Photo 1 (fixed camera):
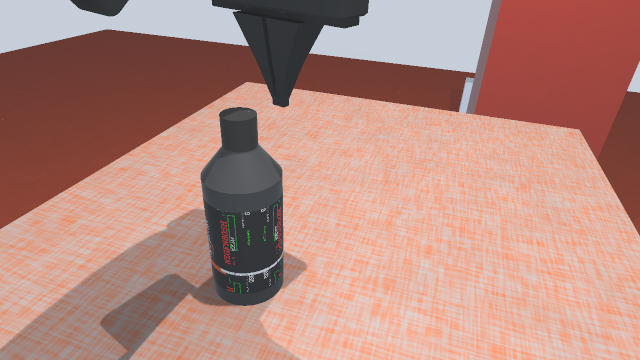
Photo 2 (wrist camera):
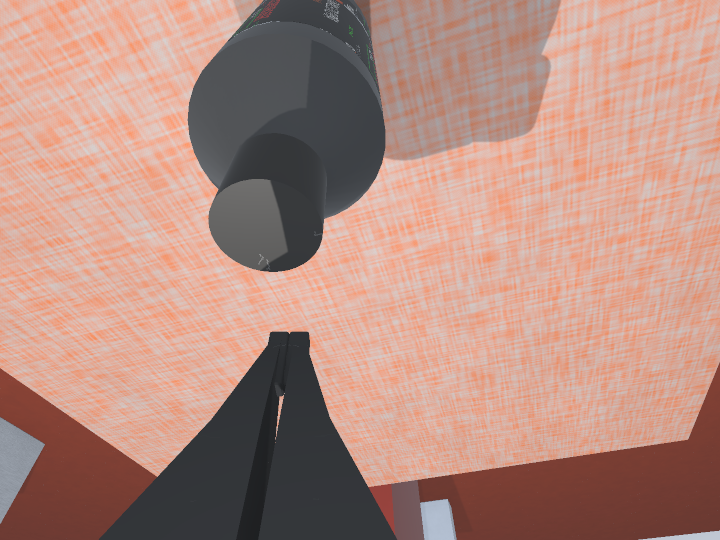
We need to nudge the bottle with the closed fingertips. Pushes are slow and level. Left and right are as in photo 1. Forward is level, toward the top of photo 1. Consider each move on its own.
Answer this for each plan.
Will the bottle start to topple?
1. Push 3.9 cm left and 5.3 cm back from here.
Yes
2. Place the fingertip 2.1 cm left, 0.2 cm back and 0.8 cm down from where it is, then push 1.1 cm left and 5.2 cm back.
Yes
